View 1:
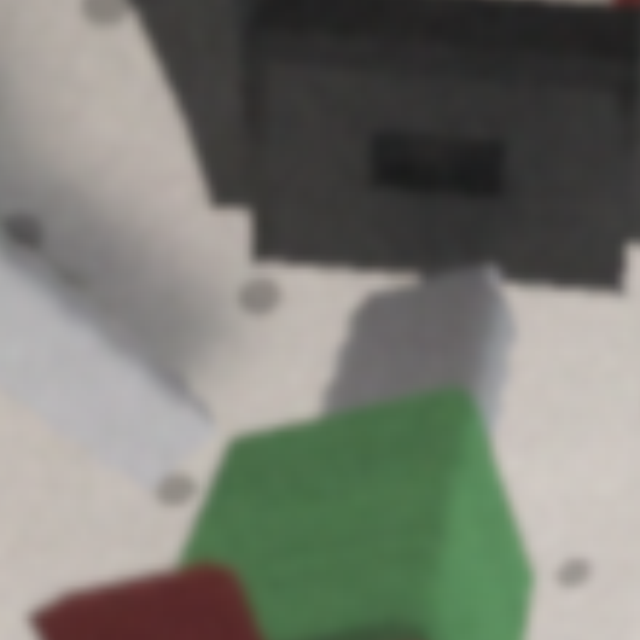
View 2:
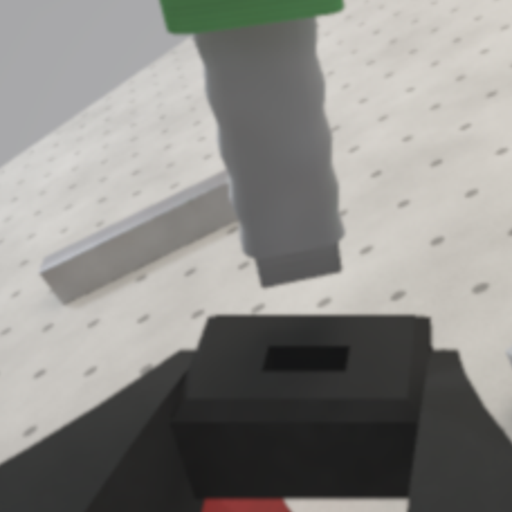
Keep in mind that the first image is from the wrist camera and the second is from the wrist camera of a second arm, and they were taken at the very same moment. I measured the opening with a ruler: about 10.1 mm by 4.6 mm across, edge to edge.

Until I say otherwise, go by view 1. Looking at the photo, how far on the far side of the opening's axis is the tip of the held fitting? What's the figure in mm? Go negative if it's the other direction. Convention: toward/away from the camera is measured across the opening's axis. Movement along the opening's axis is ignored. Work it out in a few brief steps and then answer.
View 1: tip at (439, 303), opening at (437, 164)
View 2: tip at (299, 270), opening at (306, 358)
Let g be the gap along the axis, d the offset away from view 1's camera, and s the offset to the right in view 1
s ≈ 2.9 mm
In view 1 it looks 9.7 mm out along the axis: 0.37 g + 0.93 d - 0.02 s = 9.7
In view 2 it looks 10.9 mm out along the axis: 0.75 g + 0.59 d + 0.31 s = 10.9
Solving: g = 7.4 mm, d = 7.6 mm
So: 7.6
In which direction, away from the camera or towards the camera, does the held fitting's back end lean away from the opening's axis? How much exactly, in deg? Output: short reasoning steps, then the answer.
If it were straight, the held fitting would be seen about 25° from end-on
It's seen about 24° from end-on
Its back end leans 25 - 24 = 1° towards the camera, so its tip points away from the camera
So: Towards, 1°
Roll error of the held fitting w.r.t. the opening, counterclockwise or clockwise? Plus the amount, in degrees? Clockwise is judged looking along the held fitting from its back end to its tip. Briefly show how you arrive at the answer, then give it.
Across its tip, its midline runs from (379, 317) to (499, 290)
Matched to the opening, that would run from (376, 298) to (502, 309)
So it's rolled about 19° counterclockwise
So: Counterclockwise, 19°
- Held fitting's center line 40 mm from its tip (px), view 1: (369, 562)
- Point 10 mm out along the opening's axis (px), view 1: (422, 215)
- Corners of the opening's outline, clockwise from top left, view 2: (268, 346), (350, 346), (345, 372), (261, 372)
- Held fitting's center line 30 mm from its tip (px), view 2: (256, 36)
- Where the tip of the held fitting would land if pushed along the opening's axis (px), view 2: (307, 316)
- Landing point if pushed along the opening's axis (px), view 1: (449, 264)
